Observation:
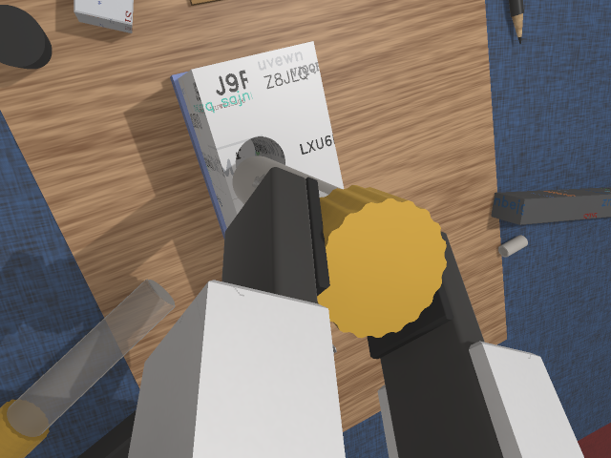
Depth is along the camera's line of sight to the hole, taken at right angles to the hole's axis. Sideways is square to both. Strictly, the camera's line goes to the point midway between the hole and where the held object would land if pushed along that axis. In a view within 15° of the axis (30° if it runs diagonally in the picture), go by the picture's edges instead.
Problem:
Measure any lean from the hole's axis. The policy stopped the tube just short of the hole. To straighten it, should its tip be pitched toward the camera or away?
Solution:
Its tip should be pitched toward the camera.
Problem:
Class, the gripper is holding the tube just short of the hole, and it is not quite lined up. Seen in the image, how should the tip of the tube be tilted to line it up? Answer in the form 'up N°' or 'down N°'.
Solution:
down 2°
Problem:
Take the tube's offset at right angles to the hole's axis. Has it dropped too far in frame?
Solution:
Yes
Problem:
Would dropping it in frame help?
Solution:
No
